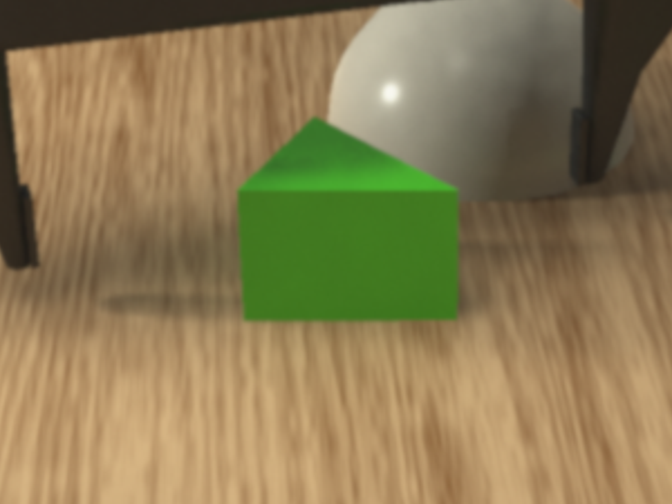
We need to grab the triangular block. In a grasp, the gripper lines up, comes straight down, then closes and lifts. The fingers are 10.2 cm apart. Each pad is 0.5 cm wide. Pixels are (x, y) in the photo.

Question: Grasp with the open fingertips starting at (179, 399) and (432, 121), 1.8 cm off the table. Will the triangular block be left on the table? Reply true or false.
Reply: false
